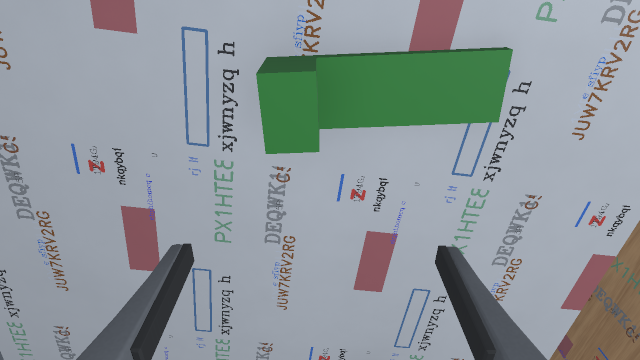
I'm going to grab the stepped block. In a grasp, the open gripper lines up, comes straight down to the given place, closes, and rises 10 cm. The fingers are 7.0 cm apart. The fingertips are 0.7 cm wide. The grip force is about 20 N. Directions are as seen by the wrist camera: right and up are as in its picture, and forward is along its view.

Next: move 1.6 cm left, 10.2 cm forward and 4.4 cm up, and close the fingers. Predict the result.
The fingers miss it, and close on air.
